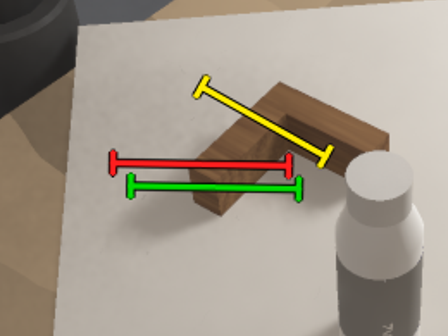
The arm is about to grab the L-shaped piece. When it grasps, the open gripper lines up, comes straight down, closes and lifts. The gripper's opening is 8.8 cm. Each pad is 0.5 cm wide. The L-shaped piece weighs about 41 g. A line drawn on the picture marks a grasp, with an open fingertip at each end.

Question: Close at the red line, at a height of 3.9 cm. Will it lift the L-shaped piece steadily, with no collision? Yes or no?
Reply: No
